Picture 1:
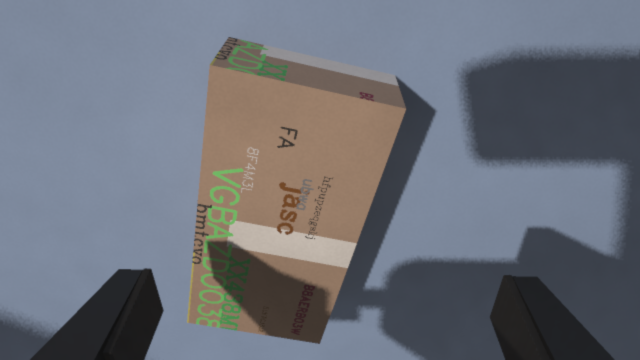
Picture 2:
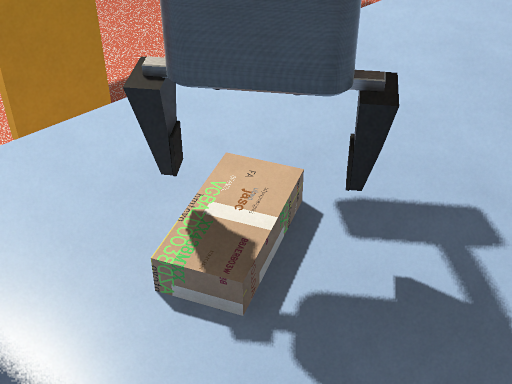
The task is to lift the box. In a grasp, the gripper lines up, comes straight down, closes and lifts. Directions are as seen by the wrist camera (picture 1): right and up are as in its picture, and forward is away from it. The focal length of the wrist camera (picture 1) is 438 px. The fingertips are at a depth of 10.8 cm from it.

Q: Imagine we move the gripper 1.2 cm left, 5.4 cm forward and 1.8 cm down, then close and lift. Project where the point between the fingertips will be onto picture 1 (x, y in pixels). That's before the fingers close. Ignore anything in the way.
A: [292, 303]

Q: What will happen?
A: It's held firmly, and lifts cleanly.
